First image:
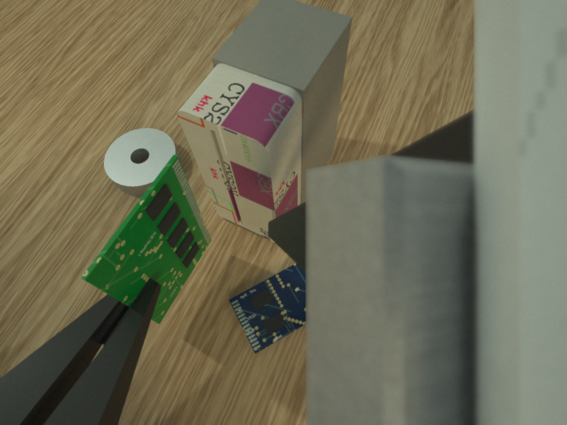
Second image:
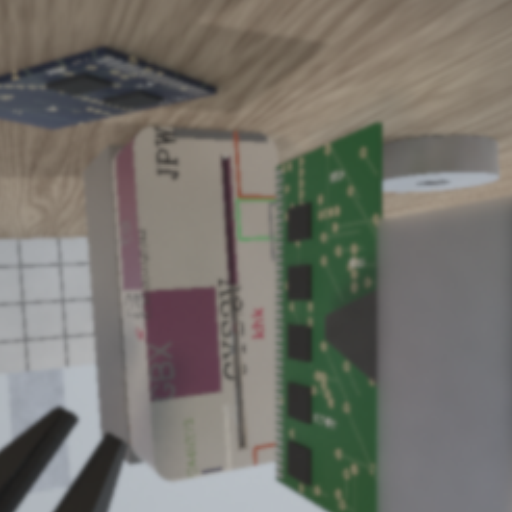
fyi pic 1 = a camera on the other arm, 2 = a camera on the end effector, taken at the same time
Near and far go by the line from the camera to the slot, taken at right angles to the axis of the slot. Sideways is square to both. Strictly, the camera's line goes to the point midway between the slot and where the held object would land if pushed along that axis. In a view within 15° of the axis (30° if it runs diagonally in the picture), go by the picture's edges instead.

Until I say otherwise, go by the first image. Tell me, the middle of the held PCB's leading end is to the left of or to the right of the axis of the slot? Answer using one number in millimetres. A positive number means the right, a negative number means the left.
-6.7
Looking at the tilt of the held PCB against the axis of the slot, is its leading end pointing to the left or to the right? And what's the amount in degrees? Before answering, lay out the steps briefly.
Leading end at [197, 206]
30 mm back along its center line: [158, 263]
If it were straight, that would be at [157, 263]
The difference has a component of 1.5 px to the right
At about 2.46 px/mm, that's 1.5 / 2.46 = 0.6 mm
Its tail end leans asin(0.6 / 30) = 1° that way, so its leading end points to the left
Answer: Left, 1 degree
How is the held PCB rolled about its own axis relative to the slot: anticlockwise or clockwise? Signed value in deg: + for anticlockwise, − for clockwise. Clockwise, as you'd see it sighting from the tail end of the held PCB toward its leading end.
-4
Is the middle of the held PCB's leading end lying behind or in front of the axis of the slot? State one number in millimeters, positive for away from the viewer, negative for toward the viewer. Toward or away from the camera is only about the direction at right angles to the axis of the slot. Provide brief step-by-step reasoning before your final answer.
The first image: leading end at [197, 206], slot at [228, 186]
The second image: leading end at [278, 323], slot at [234, 303]
Let g be the gap along the axis, d the offset away from the first image's camera, and s the offset to the right in the first image
s ≈ -6.7 mm
In the first image it looks 15.4 mm out along the axis: 0.93 g + 0.38 d + 0.01 s = 15.4
In the second image it looks 4.9 mm across the axis (down is positive): -0.93 d - 0.36 s = 4.9
Solving: g = 17.7 mm, d = -2.7 mm
Answer: -2.7
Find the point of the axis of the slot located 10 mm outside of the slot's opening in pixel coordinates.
[217, 202]
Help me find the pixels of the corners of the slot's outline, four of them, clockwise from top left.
[210, 132], [214, 134], [241, 222], [238, 220]
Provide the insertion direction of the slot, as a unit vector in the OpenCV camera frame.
[0.46, -0.79, 0.40]
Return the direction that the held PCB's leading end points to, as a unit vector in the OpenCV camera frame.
[0.44, -0.80, 0.40]
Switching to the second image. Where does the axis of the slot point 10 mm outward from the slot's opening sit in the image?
[248, 303]
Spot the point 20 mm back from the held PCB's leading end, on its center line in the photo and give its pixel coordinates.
[312, 326]
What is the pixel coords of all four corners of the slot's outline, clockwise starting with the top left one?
[222, 162], [229, 162], [246, 441], [239, 443]
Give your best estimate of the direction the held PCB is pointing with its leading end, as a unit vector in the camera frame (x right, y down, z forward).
[-0.47, 0.00, 0.88]
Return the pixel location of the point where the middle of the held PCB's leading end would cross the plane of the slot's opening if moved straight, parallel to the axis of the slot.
[252, 321]
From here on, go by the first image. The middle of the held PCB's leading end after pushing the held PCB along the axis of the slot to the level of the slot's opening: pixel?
[218, 176]
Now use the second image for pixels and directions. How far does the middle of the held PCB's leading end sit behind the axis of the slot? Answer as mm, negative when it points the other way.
5.4
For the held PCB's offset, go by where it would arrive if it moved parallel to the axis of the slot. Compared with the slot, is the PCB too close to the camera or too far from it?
Too far
